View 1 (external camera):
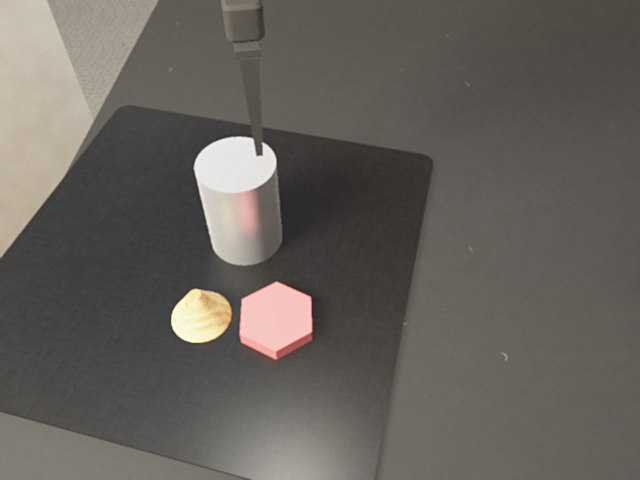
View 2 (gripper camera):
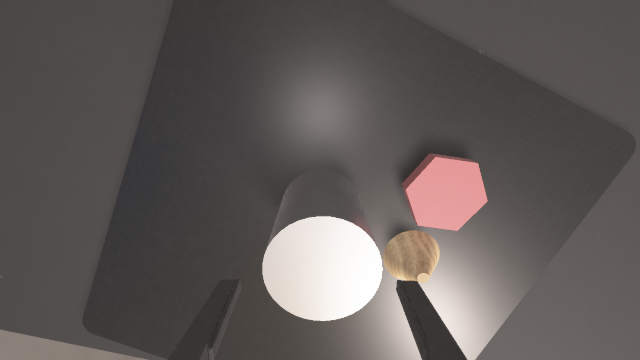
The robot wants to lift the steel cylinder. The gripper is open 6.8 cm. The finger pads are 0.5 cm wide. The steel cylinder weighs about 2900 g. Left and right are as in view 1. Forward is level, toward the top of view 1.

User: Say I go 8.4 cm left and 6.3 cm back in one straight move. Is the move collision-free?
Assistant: Yes.
